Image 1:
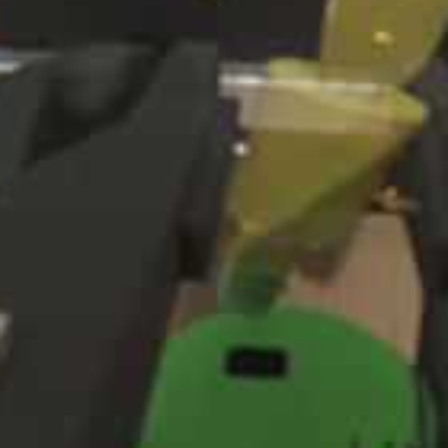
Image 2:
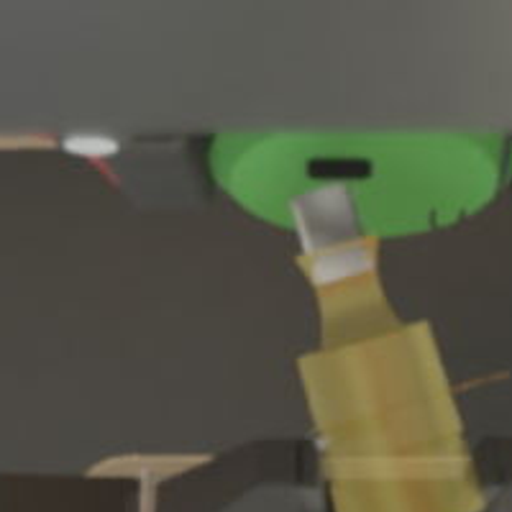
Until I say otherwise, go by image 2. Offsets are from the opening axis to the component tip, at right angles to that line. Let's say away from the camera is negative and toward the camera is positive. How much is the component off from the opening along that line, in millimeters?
+4.6 mm
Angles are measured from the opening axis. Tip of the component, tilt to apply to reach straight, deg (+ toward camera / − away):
-23°
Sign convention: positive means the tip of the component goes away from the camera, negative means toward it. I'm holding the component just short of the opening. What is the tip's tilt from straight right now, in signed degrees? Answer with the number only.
-23
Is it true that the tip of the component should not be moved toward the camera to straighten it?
Yes
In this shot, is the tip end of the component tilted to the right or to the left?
It's tilted to the left.
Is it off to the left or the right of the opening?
left
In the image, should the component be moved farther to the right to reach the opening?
Yes
